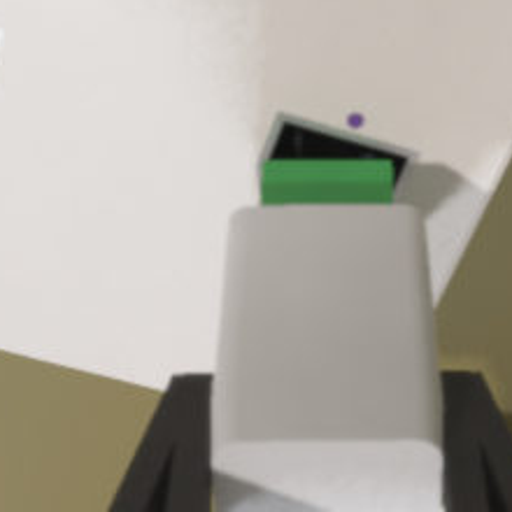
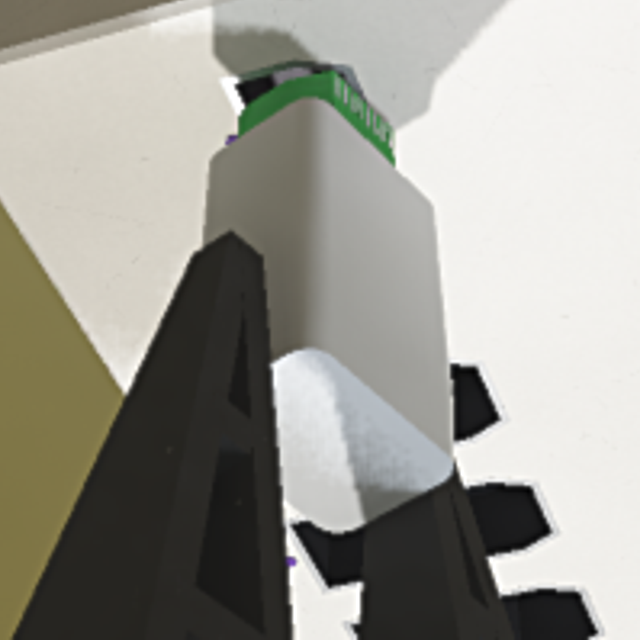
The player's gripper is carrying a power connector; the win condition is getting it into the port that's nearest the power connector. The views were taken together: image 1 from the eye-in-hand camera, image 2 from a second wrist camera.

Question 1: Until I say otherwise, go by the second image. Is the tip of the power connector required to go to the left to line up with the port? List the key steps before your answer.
Tip at (322, 124), port at (309, 121)
Gap along the axis ≈ 1.4 mm
Pushed straight in, it lands at (323, 116)
Its miss has a component of 14.0 px to the right
Scale that way ≈ 9.05 px/mm
Offset = 14.0 / 9.05 = 1.5 mm
Final answer: yes
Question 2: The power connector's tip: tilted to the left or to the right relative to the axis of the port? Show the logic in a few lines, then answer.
Tip at (322, 124)
30 mm back along its center line: (323, 335)
If it were straight, that would be at (314, 342)
The difference has a component of 9.3 px to the right
At about 10.76 px/mm, that's 9.3 / 10.76 = 0.9 mm
Its back end leans asin(0.9 / 30) = 2° that way, so its tip points to the left
Final answer: left
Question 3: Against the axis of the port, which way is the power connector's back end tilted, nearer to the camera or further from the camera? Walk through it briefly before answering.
If it were straight, the power connector would be seen about 42° from end-on
It's seen about 40° from end-on
Its back end leans 42 - 40 = 2° nearer to the camera, so its tip points further from the camera
Final answer: nearer
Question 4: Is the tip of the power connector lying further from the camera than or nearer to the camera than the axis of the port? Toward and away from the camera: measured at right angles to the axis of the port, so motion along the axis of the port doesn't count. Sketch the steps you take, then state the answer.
The second image: tip at (322, 124), port at (309, 121)
The first image: tip at (326, 197), port at (330, 178)
Let g be the gap along the axis, d the offset away from the second image's camera, and s the offset to the right in the second image
s ≈ 1.5 mm
In the second image it looks 0.3 mm out along the axis: 0.67 g + 0.75 d - 0.01 s = 0.3
In the first image it looks 2.2 mm out along the axis: 0.6 g - 0.53 d + 0.6 s = 2.2
Solving: g = 1.4 mm, d = -0.8 mm
Final answer: nearer
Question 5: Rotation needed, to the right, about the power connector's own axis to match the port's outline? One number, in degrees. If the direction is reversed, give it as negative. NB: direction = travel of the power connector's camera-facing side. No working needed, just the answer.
+19
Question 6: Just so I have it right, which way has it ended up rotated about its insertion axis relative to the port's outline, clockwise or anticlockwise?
Anticlockwise
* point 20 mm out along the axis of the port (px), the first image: (329, 292)
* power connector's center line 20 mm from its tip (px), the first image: (327, 320)
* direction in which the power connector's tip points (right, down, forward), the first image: [-0.02, -0.51, 0.86]
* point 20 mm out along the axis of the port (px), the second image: (302, 257)
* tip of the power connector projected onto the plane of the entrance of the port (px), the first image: (326, 190)
